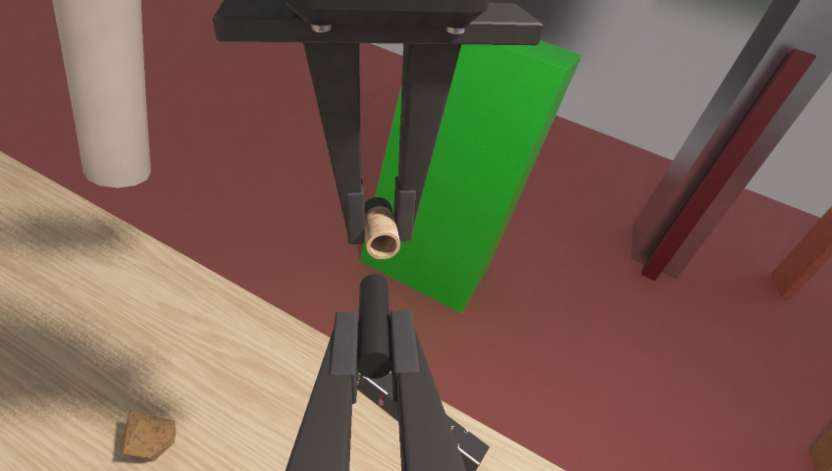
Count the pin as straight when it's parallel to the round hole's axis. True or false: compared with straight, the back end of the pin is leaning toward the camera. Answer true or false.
true
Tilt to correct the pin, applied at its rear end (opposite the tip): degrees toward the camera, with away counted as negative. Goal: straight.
-8.4°
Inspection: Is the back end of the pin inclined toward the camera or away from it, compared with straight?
The back end is inclined 8.4° toward the camera.
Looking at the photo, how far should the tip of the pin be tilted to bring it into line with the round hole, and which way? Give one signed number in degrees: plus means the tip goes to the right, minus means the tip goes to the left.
-4.3°
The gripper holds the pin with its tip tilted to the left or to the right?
The tip is tilted to the right.
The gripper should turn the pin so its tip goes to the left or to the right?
So the tip goes to the left.
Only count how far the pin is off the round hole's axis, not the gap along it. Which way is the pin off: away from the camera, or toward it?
toward
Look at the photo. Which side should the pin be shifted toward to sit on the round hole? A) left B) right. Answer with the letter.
B
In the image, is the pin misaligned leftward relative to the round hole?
Yes
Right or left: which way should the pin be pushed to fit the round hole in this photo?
It should be pushed to the right.
